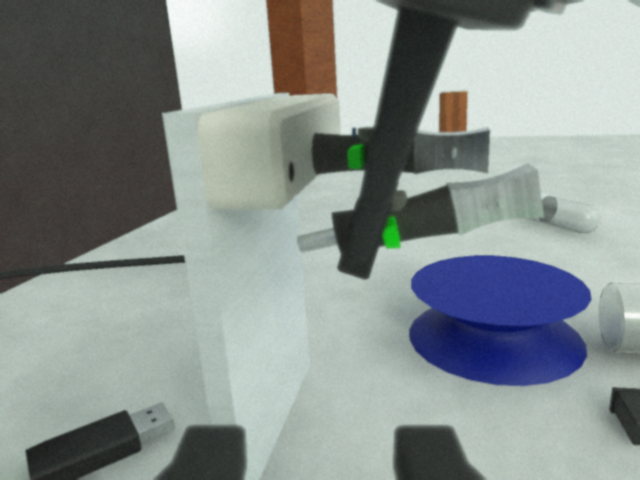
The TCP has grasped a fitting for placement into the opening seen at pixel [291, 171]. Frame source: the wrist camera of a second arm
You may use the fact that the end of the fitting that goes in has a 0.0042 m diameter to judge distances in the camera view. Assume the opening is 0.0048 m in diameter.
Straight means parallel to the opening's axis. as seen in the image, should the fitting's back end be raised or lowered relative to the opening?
it should be lowered.

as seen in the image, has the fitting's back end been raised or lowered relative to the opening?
it's been raised.

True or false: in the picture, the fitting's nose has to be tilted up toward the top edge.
True

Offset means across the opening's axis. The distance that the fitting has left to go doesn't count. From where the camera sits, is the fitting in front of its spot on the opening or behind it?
behind

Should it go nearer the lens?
Yes

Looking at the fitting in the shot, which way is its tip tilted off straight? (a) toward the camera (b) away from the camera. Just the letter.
a

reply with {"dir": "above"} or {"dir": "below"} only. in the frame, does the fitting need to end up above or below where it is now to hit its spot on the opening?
{"dir": "above"}

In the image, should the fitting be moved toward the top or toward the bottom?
Top

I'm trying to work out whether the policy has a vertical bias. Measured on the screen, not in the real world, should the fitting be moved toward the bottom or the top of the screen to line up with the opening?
Top
